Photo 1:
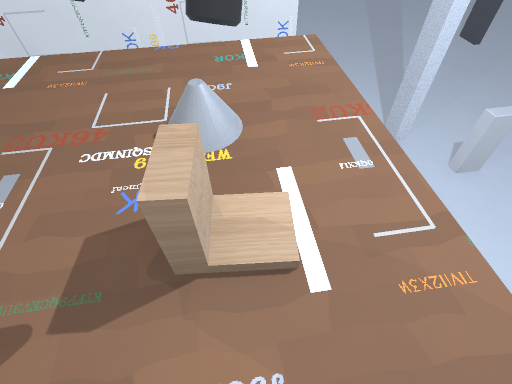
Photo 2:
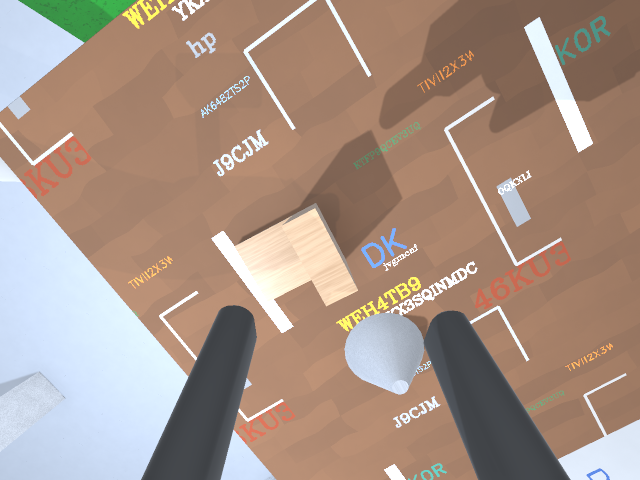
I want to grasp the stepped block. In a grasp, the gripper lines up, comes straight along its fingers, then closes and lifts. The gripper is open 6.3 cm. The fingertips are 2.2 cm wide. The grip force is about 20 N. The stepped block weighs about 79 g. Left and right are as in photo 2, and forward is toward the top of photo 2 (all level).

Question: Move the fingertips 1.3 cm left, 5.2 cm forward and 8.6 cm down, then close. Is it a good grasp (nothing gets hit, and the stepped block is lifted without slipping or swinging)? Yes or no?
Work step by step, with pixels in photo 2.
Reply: Open fingertips: (264, 186) and (359, 188)
Their height above the table: 5.3 cm
Way in: clear.
The fingers overlap it by 2.7 cm from their tips.
They meet a corner or a slope.
That's too steep for friction to hold.
Answer: No

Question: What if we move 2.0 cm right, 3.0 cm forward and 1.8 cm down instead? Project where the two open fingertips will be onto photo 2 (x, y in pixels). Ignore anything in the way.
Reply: (311, 236) and (460, 241)

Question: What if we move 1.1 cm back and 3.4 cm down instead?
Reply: (273, 308) and (396, 311)
